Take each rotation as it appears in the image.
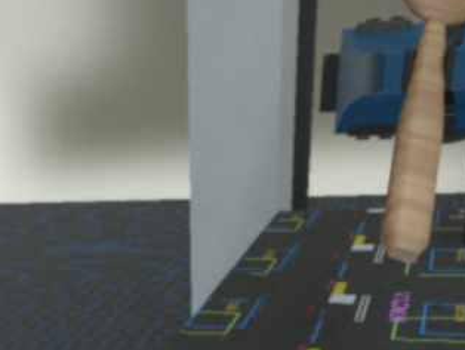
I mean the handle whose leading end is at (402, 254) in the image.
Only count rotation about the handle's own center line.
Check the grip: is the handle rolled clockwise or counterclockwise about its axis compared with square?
Clockwise
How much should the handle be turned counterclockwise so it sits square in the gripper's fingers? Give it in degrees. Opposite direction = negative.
26
